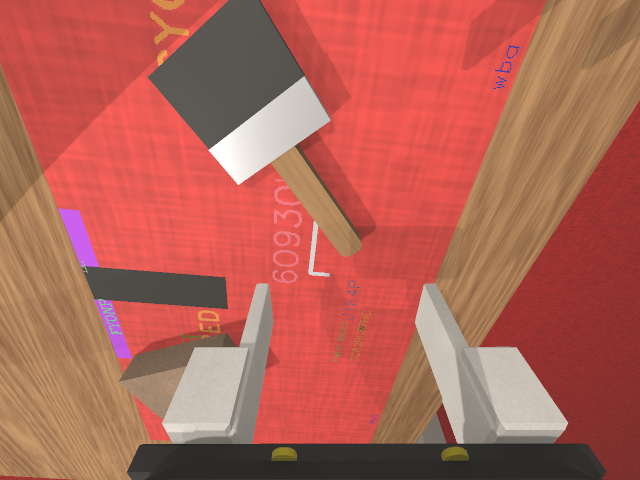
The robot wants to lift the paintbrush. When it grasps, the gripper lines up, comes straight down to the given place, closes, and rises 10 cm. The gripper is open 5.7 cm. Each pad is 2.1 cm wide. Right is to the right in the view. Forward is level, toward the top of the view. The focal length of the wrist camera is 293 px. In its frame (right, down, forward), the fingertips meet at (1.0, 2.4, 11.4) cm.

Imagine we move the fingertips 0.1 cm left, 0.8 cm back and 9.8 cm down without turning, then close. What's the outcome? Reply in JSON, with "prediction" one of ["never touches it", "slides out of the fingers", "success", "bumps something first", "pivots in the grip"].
{"prediction": "success"}

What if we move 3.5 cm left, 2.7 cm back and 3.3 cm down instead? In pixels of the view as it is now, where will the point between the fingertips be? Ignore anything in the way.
(272, 295)

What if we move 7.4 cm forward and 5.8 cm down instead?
(342, 78)
